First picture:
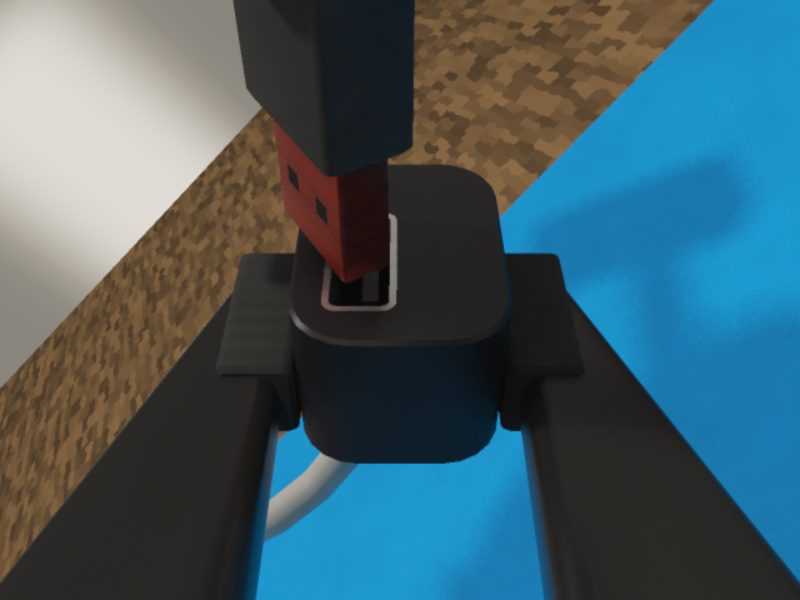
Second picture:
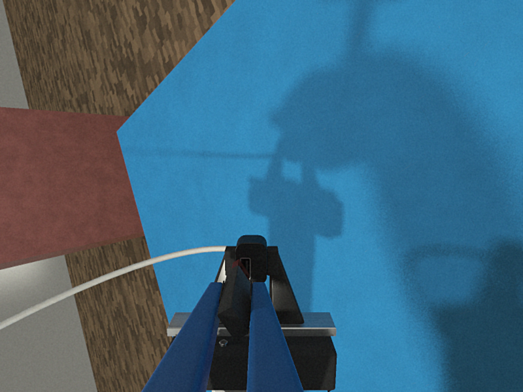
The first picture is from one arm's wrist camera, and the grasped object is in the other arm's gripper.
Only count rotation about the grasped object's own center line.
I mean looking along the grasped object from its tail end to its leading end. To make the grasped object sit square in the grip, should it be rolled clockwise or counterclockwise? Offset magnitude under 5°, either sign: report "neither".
Clockwise
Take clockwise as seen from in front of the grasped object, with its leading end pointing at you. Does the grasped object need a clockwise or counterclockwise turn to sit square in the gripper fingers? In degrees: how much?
Counterclockwise, 31°
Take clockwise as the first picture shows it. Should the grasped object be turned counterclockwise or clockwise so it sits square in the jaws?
Clockwise
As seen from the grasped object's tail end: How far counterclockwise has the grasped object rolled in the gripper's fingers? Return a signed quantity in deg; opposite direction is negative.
31
